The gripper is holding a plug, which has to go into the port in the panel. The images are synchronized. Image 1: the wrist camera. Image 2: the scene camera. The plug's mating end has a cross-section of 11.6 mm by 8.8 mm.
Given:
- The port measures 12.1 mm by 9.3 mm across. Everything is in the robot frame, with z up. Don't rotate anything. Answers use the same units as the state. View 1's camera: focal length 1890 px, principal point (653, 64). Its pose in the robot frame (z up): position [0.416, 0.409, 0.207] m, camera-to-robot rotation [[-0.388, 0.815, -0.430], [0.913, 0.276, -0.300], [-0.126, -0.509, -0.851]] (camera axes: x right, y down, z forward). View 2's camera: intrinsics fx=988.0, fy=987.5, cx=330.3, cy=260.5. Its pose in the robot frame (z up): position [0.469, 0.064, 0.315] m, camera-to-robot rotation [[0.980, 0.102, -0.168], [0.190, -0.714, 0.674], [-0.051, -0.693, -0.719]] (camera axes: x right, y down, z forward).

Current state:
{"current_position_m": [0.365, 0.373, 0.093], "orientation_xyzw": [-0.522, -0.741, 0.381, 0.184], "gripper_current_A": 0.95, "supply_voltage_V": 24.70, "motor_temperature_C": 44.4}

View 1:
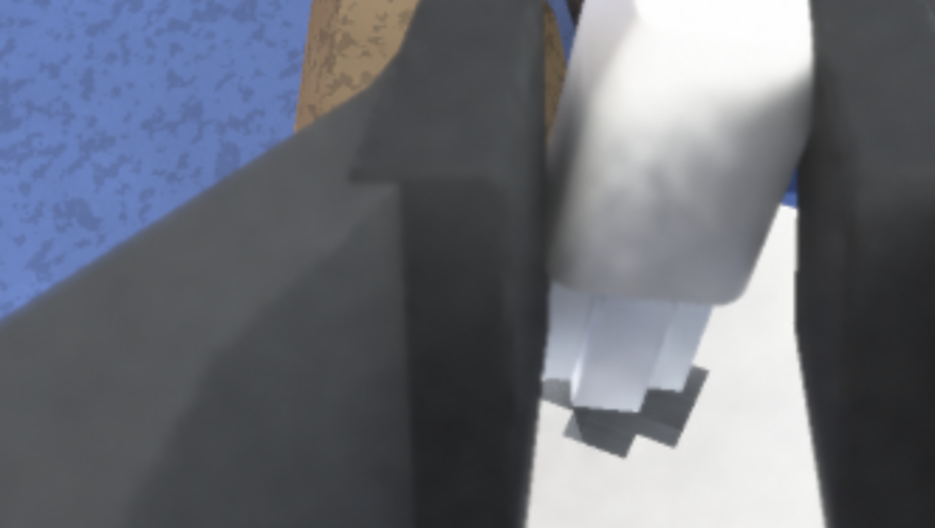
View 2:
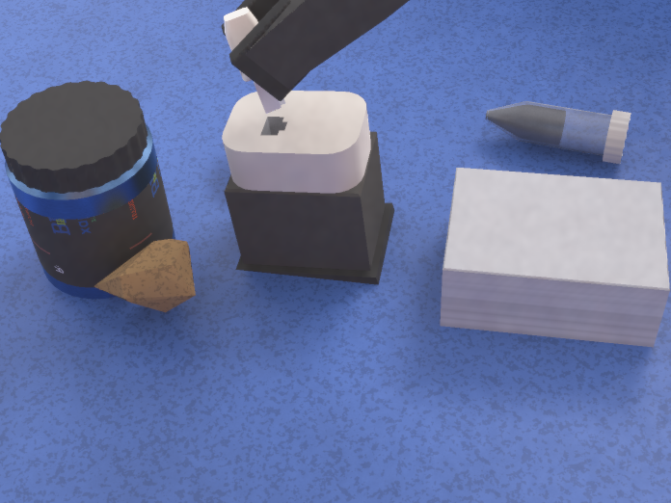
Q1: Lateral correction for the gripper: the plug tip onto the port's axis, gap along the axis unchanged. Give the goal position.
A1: [0.364, 0.373, 0.093]
